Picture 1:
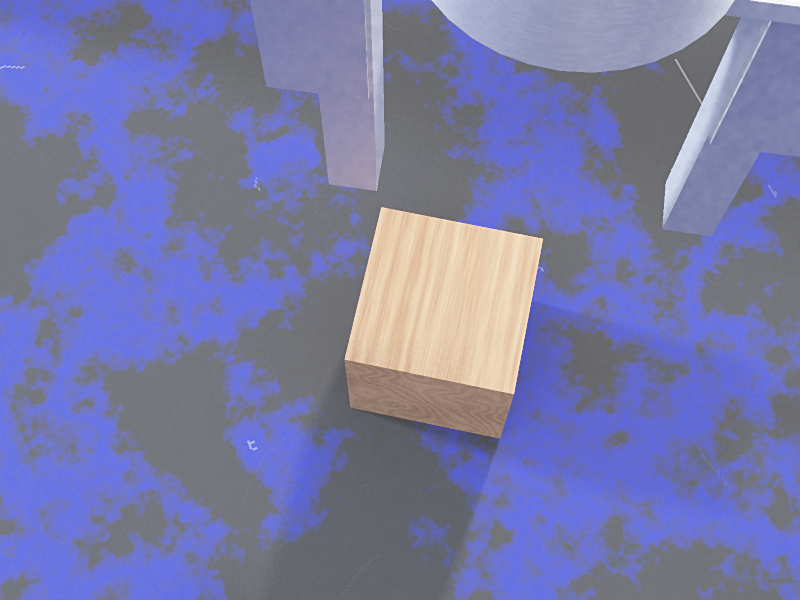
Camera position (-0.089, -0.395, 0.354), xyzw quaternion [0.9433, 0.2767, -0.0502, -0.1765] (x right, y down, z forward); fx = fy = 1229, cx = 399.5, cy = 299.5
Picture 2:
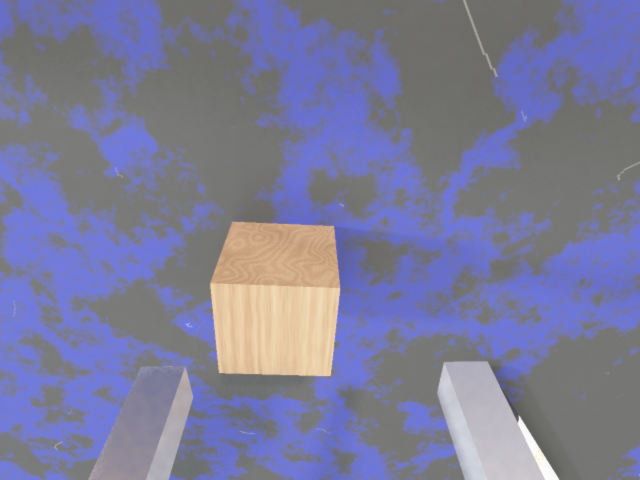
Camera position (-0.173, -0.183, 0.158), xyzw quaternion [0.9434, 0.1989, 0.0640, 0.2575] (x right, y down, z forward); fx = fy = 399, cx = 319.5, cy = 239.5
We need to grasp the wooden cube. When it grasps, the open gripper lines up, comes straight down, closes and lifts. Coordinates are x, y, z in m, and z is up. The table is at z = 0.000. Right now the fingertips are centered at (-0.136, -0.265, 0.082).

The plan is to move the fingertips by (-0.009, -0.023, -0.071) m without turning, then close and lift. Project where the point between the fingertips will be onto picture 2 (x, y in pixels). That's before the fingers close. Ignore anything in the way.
(275, 277)

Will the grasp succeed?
Yes
